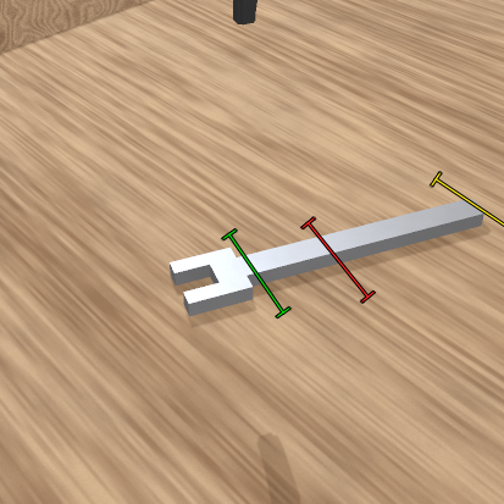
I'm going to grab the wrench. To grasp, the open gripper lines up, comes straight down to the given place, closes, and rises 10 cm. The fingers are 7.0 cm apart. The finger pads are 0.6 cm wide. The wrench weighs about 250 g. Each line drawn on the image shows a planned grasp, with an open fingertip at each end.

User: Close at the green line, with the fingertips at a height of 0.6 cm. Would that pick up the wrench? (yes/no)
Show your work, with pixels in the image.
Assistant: Open fingertips: [229, 234] and [283, 312]
Way in: clear.
The fingers overlap it by 0.4 cm from their tips.
Width at the pads: 1.5 cm
Once gripped, the pads press on it head-on.
Weight: about 250 g
Center of mass: [322, 251], 4.3 cm horizontally from the middle of where it's gripped
The pads can hold that.
Answer: yes
